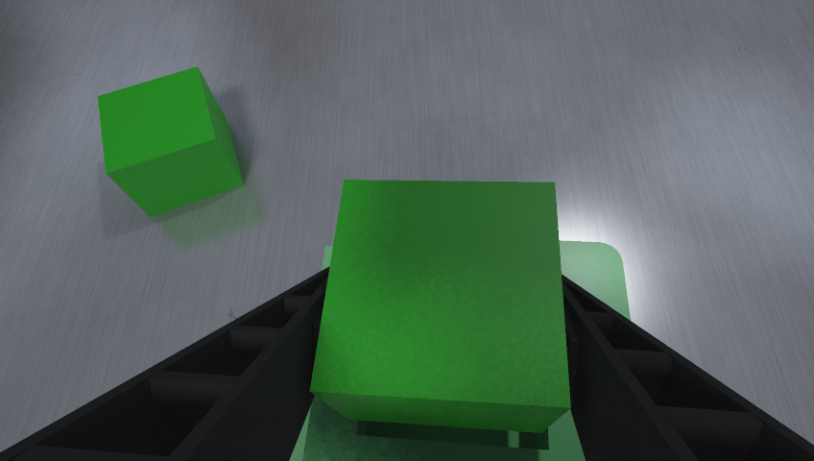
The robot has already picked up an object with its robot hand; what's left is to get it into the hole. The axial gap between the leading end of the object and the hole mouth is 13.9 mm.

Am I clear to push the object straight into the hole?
Not yet. Tilt the object's top 2.5° right, pivoting on its leading end. Move the object 2.4 mm right. Then guide it straight in.
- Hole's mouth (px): (454, 347)
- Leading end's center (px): (446, 332)
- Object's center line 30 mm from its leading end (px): (443, 289)
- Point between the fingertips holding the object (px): (445, 292)
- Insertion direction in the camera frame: [0.05, 0.47, 0.88]
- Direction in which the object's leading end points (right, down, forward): [0.09, 0.47, 0.88]
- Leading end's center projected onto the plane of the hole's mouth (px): (445, 346)
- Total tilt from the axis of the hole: 2.5°
